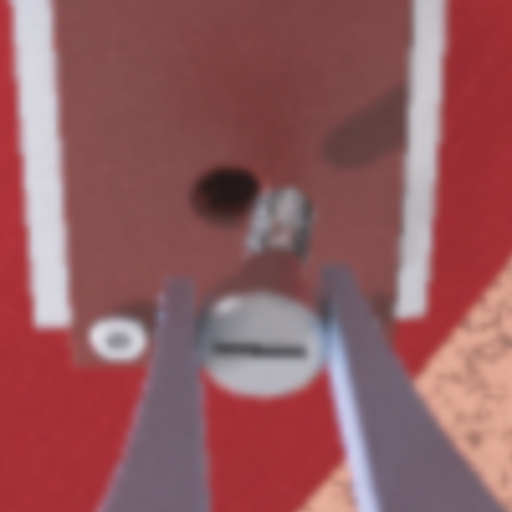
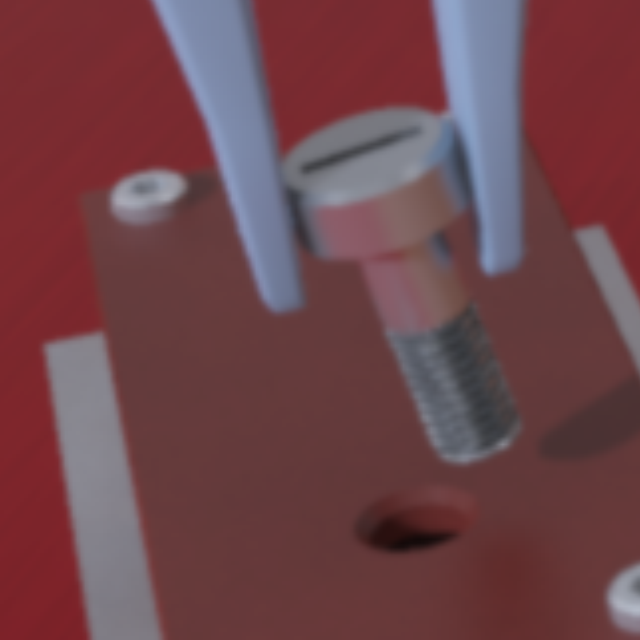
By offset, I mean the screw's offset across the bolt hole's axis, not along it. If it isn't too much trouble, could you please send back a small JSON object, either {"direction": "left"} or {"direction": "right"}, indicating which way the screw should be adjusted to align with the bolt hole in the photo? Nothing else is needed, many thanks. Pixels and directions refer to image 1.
{"direction": "left"}

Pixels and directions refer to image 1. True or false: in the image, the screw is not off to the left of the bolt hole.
True

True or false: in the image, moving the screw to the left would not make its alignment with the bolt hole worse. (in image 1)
True

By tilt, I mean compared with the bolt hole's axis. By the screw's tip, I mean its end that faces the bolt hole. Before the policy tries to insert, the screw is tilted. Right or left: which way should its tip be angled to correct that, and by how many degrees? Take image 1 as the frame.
Left, 8 degrees
